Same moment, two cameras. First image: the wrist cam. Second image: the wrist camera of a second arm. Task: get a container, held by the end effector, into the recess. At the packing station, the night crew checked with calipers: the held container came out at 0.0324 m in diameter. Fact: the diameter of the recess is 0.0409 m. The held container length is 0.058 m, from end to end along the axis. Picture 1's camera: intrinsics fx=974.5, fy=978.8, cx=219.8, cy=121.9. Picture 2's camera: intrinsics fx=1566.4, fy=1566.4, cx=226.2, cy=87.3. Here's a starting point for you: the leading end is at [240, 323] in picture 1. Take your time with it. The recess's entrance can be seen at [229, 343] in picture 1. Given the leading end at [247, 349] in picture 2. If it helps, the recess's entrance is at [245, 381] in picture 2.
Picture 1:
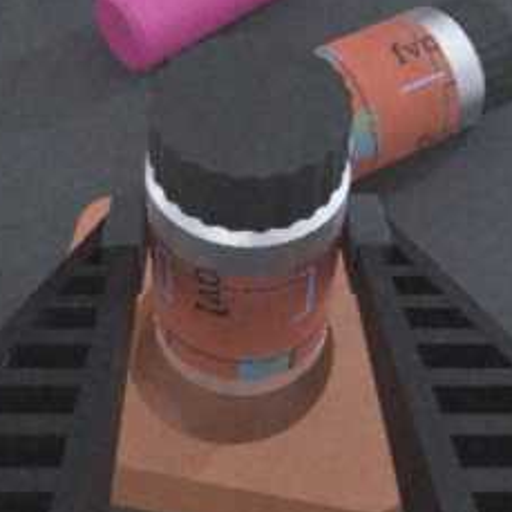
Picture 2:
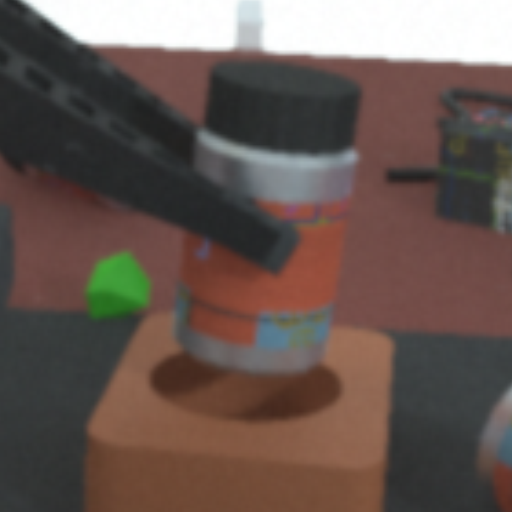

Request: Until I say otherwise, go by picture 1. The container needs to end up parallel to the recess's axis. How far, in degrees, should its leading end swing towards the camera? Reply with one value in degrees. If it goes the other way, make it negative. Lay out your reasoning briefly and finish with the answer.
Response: If it were straight, the container would be seen about 29° from end-on
It's seen about 34° from end-on
Its tail end leans 34 - 29 = 5° away from the camera, so its leading end points towards the camera
Answer: -5
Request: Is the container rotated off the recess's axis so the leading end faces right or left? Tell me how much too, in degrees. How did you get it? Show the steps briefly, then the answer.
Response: Leading end at [240, 323]
50 mm back along its center line: [248, 139]
If it were straight, that would be at [245, 160]
The difference has a component of 2.3 px right
At about 6.55 px/mm, that's 2.3 / 6.55 = 0.4 mm
Its tail end leans asin(0.4 / 50) = 0° that way
Answer: 0°
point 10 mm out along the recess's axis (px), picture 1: [230, 317]
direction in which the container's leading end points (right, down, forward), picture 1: [-0.01, 0.71, 0.71]
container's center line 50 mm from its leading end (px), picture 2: [280, 117]
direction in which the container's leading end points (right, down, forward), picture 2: [-0.13, 0.97, 0.21]
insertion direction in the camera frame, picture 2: [-0.05, 0.98, 0.21]
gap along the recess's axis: 8.0 mm
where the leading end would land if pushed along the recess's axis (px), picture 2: [245, 384]
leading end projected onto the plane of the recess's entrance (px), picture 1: [239, 343]
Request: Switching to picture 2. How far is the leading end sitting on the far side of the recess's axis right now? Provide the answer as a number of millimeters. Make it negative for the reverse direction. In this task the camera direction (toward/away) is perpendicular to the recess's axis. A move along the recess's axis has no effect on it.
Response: -2.0
